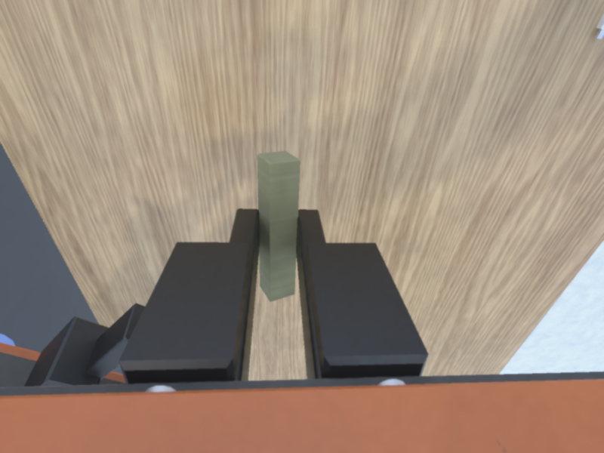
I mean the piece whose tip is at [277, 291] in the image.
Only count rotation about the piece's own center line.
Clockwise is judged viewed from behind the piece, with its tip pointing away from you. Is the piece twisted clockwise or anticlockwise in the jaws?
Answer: Anticlockwise
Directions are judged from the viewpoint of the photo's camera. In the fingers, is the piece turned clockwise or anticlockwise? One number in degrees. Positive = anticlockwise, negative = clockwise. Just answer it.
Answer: +24
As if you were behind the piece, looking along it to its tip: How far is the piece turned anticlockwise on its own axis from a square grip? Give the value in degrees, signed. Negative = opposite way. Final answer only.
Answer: +24
